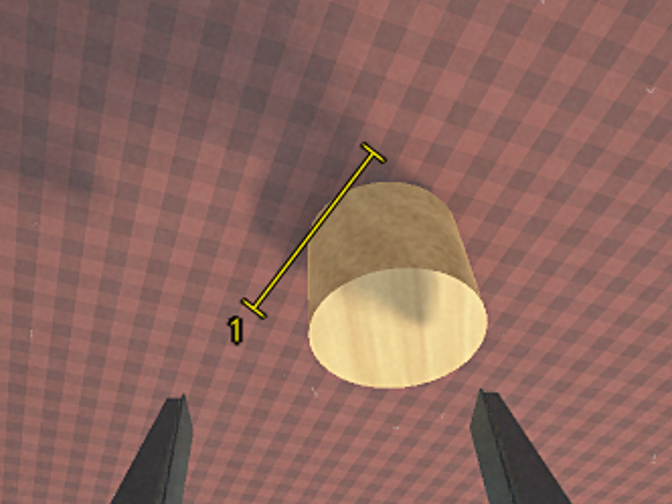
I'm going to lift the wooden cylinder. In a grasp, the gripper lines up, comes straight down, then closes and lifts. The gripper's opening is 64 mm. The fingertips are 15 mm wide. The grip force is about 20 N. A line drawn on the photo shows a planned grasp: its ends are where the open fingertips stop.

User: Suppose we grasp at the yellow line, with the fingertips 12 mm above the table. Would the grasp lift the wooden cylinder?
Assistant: No
